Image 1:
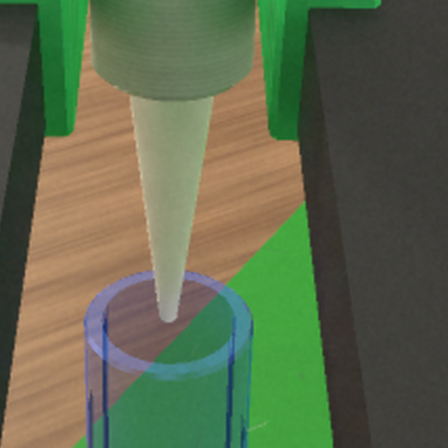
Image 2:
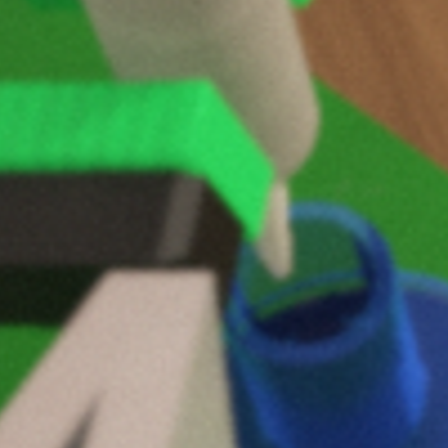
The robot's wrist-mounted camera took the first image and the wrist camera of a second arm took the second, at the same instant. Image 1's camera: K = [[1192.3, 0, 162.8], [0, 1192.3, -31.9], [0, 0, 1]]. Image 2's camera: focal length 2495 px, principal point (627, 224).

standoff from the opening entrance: 1.9 mm

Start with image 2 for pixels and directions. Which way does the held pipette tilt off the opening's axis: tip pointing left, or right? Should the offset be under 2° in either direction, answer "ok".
ok
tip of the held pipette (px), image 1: (168, 316)

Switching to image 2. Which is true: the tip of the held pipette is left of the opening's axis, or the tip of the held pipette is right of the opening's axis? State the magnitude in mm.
1.8 mm left
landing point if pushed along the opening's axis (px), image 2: (283, 277)
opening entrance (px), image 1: (168, 318)
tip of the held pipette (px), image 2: (280, 268)
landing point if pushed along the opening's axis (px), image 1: (167, 331)
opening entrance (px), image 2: (304, 280)

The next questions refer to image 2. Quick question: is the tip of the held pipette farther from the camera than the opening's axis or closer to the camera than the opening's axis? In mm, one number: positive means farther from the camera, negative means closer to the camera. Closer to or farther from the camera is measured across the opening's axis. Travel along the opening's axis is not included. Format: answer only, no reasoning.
1.0

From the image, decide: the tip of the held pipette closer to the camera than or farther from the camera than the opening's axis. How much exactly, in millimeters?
1.0 mm farther
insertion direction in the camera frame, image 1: [-0.01, 0.93, 0.37]
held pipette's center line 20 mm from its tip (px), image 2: (247, 172)
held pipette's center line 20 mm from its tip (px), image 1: (170, 144)

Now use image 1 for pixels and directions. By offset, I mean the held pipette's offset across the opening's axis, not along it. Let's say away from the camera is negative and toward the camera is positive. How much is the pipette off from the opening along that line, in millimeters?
+2.1 mm

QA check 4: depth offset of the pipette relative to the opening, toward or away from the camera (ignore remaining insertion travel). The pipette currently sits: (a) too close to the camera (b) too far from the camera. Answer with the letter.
a
